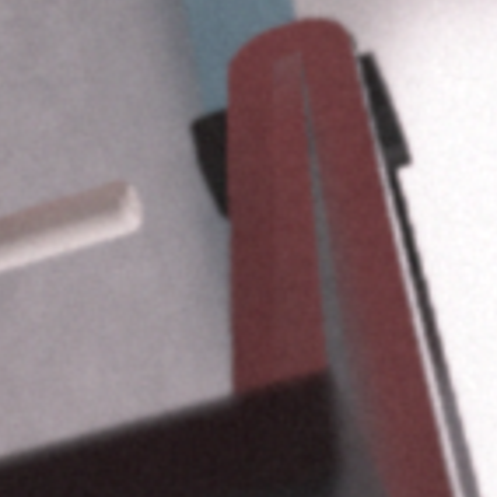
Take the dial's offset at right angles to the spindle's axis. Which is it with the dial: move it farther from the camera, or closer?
Move it farther from the camera, 4 mm.

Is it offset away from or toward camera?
Toward

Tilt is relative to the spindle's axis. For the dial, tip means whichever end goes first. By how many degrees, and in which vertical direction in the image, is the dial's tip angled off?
4° down

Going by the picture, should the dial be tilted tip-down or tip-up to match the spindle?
tip-up
